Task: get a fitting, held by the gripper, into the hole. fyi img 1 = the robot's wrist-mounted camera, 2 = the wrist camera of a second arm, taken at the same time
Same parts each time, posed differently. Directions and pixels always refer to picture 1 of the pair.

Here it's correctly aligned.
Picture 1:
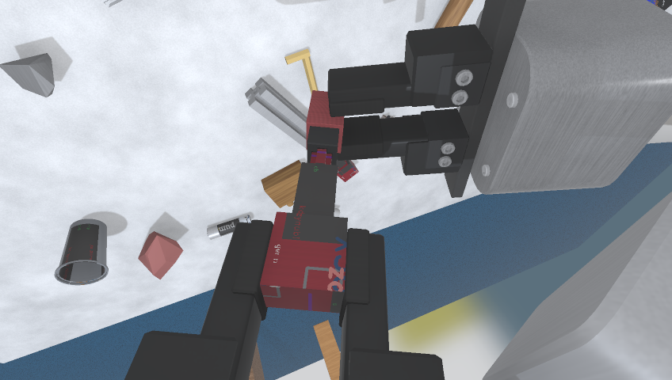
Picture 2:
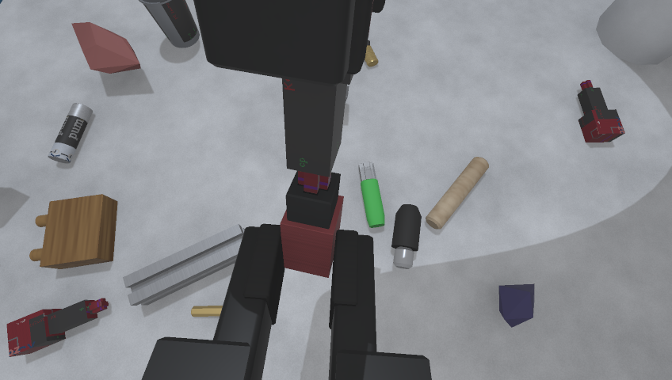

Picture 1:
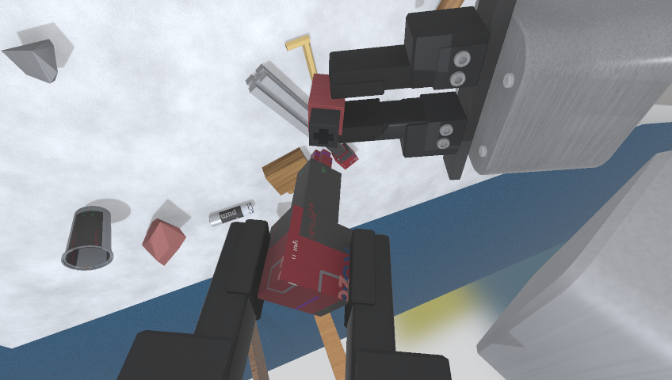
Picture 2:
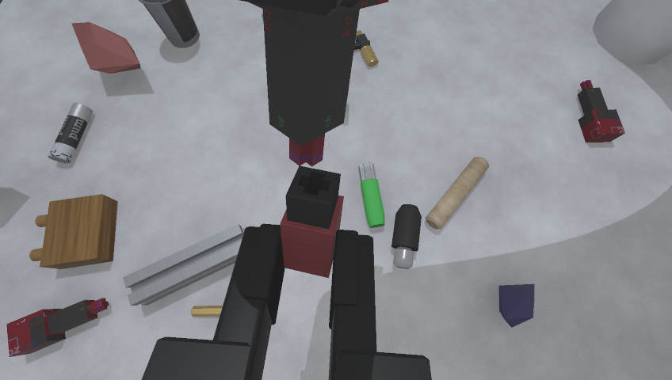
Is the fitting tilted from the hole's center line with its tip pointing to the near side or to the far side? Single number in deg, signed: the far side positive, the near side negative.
2
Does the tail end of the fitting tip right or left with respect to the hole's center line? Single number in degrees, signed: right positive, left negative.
0
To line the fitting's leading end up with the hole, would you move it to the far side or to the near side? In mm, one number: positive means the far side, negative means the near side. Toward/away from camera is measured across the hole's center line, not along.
-2.2
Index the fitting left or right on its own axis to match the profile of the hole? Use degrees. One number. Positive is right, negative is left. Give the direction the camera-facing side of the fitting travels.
-31
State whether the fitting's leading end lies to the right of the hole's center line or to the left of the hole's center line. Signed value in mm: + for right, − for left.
0.2
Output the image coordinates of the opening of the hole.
(323, 136)

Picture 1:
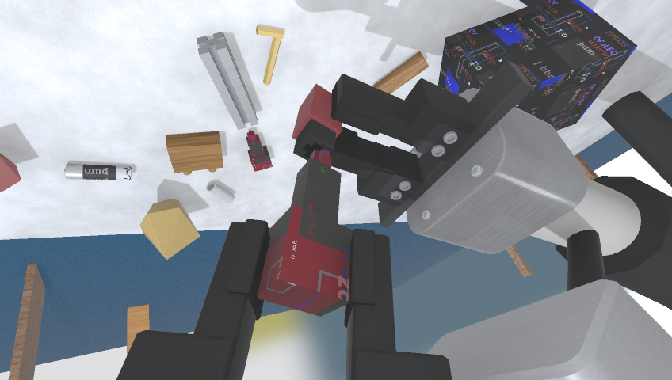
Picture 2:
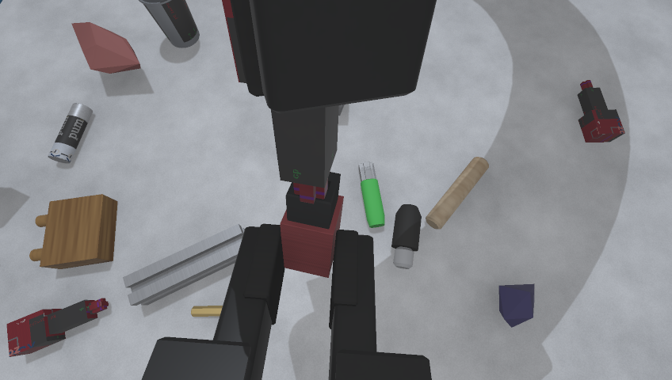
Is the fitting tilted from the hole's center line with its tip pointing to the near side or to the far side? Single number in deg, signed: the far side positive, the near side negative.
-2
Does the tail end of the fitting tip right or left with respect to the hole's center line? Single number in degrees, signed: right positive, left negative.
0
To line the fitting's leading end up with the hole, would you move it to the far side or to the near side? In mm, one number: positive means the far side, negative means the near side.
-1.4
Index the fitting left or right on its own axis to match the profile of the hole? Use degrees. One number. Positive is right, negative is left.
0
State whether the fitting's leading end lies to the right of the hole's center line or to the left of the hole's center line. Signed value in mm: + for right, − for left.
3.3
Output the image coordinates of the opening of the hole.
(313, 151)

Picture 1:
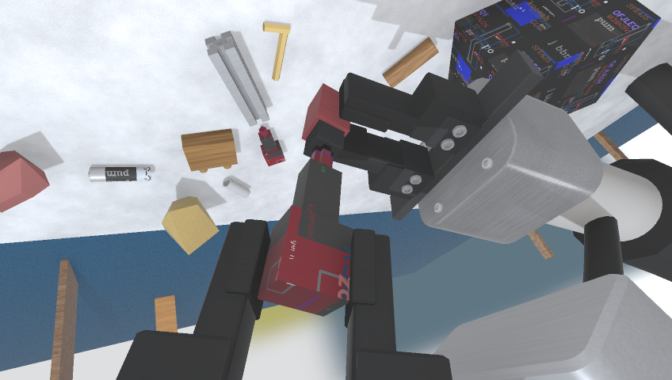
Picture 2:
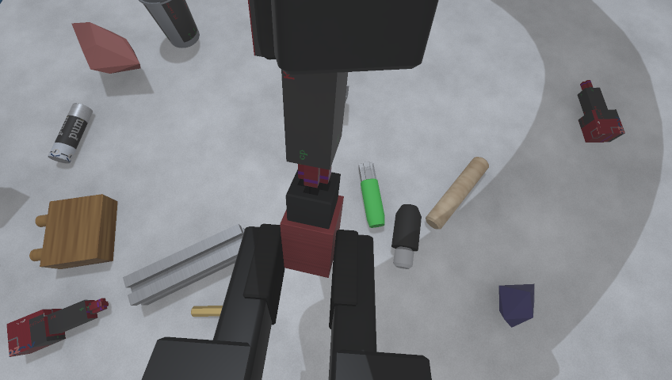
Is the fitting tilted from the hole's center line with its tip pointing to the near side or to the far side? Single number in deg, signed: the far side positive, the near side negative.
0
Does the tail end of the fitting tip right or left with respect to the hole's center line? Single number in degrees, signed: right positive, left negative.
0
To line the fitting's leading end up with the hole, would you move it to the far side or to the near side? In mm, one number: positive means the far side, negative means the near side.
0.0
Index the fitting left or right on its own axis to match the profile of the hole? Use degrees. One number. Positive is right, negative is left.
0
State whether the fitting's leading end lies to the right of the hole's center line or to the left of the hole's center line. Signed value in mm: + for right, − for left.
0.0
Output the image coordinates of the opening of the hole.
(322, 152)
